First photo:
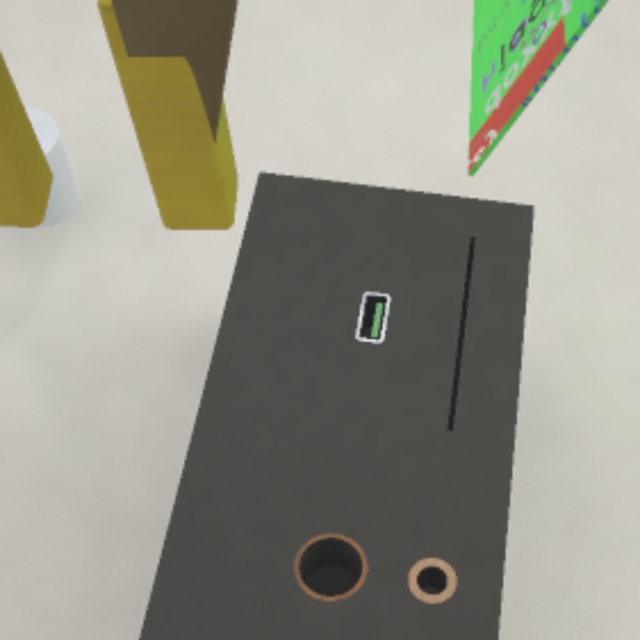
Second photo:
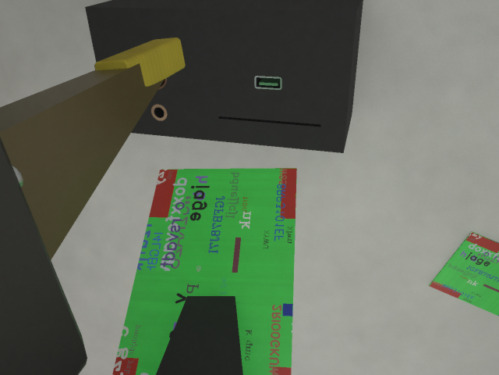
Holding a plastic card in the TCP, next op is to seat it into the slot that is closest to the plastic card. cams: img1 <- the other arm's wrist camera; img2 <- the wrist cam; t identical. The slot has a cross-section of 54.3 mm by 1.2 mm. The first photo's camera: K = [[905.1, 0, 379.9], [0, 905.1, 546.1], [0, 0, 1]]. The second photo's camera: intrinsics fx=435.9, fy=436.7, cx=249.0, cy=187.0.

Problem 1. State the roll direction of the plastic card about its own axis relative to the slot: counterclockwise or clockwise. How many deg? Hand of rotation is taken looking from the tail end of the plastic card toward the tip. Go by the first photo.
Counterclockwise, 1°
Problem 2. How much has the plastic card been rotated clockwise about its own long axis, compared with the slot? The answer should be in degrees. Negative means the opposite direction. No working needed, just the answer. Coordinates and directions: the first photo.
-1
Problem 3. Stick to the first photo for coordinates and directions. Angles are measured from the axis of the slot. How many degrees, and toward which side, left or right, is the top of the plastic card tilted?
27 degrees, right
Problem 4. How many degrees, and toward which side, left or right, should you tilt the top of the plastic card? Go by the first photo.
27 degrees, left
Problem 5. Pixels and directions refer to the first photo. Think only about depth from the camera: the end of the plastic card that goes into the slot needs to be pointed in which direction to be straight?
Away from the camera
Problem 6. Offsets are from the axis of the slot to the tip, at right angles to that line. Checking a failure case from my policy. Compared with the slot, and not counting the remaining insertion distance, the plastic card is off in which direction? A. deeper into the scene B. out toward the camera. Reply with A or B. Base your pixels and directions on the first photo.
B
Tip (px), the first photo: [472, 72]
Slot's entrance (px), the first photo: [462, 328]
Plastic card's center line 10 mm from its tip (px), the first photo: [510, 17]
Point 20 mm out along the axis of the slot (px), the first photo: [473, 266]
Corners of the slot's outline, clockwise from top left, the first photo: [470, 240], [475, 240], [453, 426], [447, 426]
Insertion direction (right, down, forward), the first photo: [-0.03, 0.41, 0.91]
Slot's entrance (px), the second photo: [268, 121]
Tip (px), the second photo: [226, 168]
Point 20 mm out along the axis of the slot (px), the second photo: [258, 136]
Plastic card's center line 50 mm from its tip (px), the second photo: [210, 294]
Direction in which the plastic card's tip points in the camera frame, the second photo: [0.08, -0.84, 0.53]
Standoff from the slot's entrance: 64.7 mm
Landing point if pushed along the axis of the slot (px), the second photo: [266, 111]
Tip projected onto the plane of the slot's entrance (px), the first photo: [437, 328]
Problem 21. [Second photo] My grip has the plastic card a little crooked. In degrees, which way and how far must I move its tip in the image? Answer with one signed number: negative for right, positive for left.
-9°
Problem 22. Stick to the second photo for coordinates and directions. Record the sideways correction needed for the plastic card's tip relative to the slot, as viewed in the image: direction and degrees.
Right, 9°
